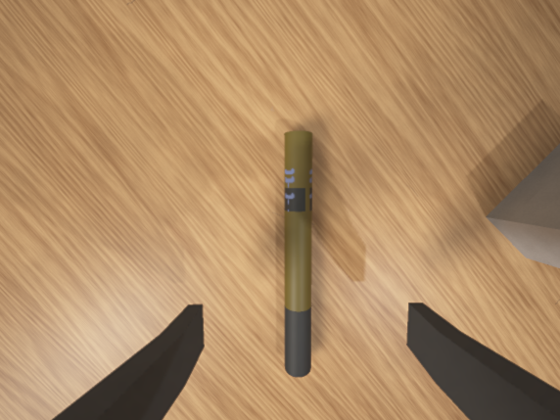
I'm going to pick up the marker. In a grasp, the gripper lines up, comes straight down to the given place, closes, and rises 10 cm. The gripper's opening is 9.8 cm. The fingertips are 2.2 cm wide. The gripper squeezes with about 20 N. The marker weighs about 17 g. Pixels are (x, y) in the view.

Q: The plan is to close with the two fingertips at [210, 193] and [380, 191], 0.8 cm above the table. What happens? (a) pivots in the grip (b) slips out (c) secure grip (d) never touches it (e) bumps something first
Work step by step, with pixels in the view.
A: Way in: clear.
The fingers overlap it by 0.8 cm from their tips.
Width at the pads: 1.5 cm
Once gripped, the pads press on it head-on.
Weight: about 17 g
Center of mass: [298, 256], 3.8 cm horizontally from the middle of where it's gripped
The pads can hold that.
Answer: c
